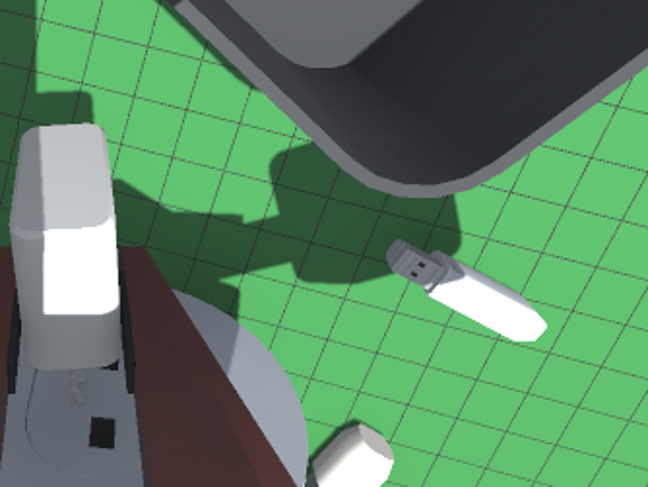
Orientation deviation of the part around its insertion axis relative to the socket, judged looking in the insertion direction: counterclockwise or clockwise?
counterclockwise
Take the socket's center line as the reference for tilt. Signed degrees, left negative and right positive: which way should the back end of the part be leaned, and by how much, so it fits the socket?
+4°
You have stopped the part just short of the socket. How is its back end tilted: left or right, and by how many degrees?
Left, 4°
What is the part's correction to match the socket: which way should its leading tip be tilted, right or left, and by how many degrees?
Left, 4 degrees
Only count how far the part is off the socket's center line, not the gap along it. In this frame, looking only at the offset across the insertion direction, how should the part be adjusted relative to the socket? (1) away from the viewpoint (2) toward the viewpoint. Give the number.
2
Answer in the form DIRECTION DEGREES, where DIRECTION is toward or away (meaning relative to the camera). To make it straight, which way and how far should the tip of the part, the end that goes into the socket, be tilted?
toward 6
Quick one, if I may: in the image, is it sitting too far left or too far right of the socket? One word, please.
left
